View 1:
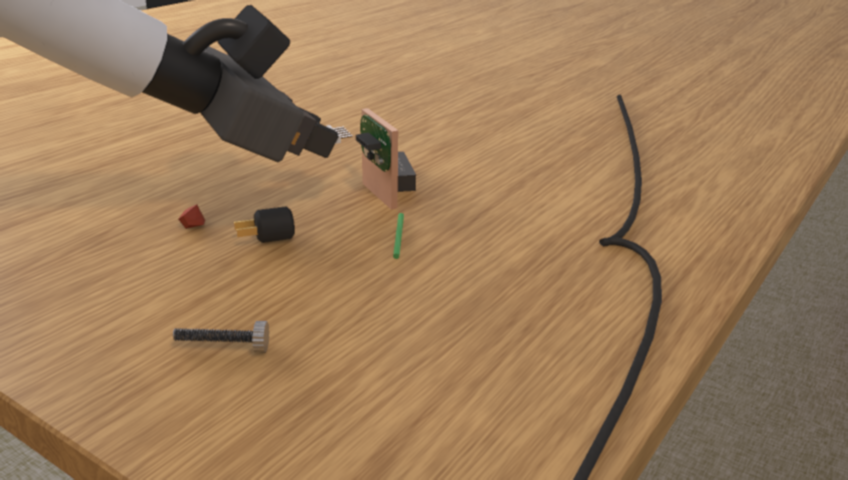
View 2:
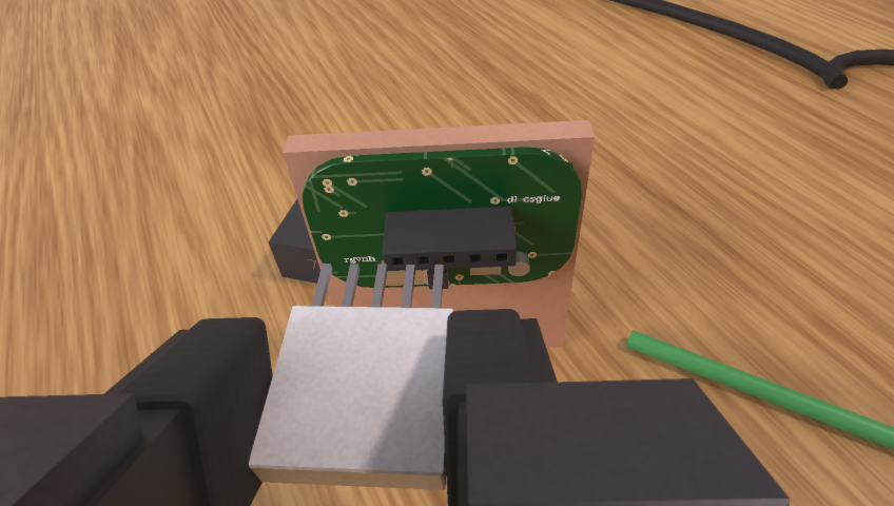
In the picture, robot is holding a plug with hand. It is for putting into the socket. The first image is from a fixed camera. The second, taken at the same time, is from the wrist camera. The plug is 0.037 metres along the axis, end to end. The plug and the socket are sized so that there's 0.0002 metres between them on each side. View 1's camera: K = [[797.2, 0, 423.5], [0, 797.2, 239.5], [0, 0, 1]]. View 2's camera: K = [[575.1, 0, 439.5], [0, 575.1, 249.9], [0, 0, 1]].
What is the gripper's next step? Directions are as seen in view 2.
Tilt the plug's tail end 3 deg right and 3 deg to the near side, pivoting on its tip. Move the plug 12.4 mm right and 5.2 mm to the far side. Then guide it straight in.
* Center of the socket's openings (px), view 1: (361, 142)
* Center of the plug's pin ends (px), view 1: (347, 131)
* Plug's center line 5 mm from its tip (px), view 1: (342, 132)
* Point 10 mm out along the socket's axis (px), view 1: (350, 144)
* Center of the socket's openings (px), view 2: (449, 260)
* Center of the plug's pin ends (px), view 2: (382, 266)
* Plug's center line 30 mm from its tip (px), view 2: (356, 426)
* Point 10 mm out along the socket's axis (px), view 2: (449, 300)
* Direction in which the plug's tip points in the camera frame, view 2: [0.06, -0.75, 0.65]
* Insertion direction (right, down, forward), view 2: [0.01, -0.72, 0.69]
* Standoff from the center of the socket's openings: 7.2 mm
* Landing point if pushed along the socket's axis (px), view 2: (385, 238)
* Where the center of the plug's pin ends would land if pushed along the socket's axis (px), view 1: (355, 130)
